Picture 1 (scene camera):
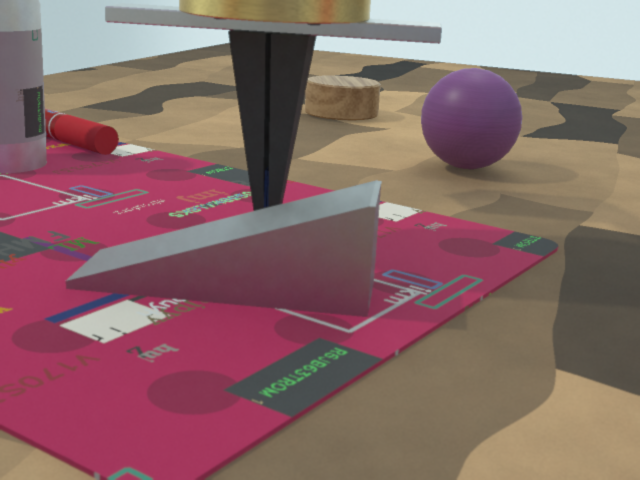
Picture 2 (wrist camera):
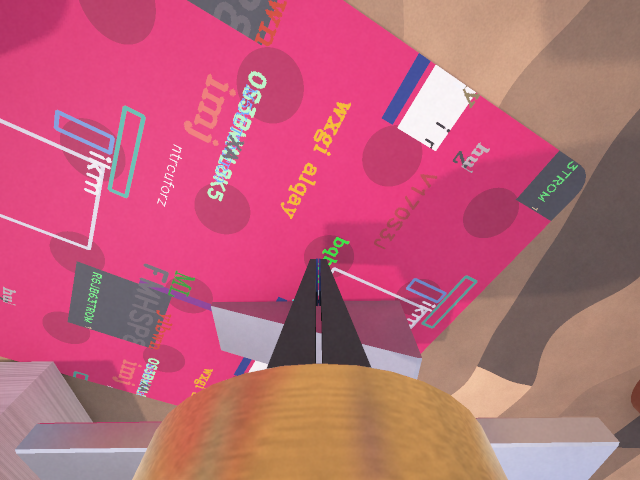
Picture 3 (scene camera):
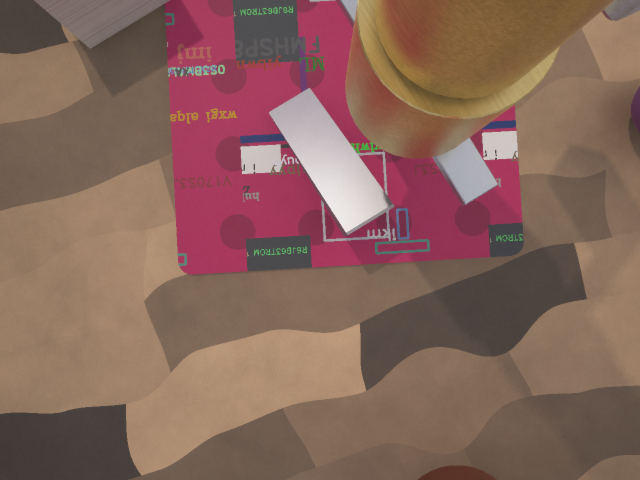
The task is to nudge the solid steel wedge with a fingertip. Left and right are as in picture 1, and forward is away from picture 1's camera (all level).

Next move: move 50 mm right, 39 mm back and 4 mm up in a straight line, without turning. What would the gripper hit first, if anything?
The solid steel wedge
